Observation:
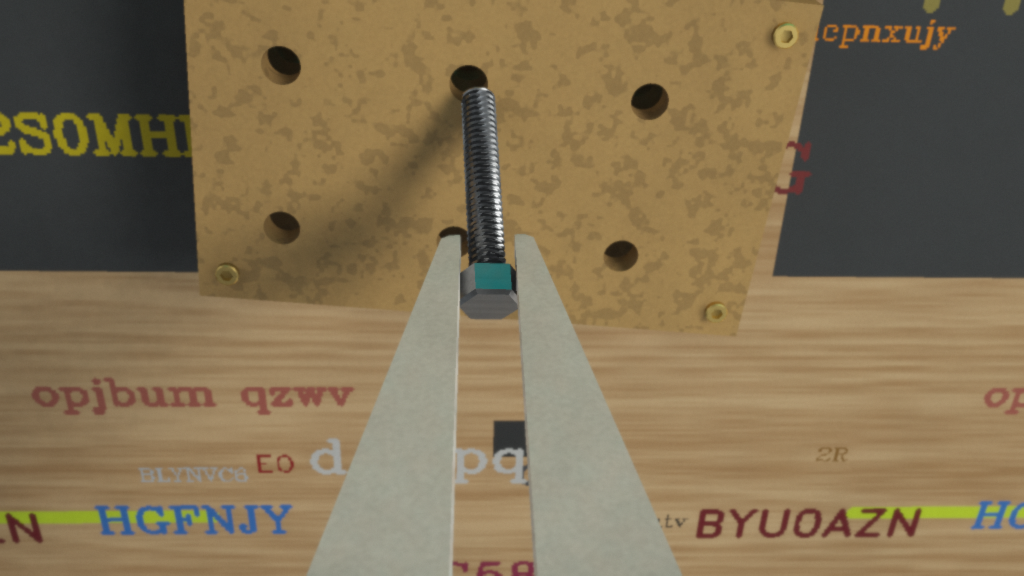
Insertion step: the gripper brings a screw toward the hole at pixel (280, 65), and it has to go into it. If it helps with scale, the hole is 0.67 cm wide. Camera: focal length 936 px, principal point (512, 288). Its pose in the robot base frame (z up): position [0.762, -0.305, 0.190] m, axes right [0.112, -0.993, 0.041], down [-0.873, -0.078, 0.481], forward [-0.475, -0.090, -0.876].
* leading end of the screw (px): (478, 97)
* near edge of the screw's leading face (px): (484, 86)
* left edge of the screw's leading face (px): (461, 94)
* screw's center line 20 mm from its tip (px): (483, 193)
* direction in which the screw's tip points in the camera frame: [-0.06, -0.88, 0.48]
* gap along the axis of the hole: 2 mm
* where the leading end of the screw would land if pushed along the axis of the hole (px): (477, 94)
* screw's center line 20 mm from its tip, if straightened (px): (479, 136)
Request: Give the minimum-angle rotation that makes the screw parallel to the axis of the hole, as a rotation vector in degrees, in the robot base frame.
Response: [-5, 32, 0]
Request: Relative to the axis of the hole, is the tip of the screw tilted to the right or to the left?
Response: left
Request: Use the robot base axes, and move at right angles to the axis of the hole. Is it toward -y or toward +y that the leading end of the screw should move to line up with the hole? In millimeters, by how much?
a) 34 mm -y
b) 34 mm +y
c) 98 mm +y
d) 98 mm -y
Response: b
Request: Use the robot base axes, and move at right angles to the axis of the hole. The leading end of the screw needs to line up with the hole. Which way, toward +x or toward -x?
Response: +x
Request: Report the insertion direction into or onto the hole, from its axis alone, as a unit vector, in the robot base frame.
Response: [0.00, 0.00, -1.00]
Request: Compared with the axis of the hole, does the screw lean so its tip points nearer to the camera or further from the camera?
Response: nearer
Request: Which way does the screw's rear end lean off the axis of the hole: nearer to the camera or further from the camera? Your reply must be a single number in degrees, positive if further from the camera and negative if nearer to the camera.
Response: +30.7
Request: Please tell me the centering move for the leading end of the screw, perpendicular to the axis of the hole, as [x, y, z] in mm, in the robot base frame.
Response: [1.7, 33.8, 0.0]
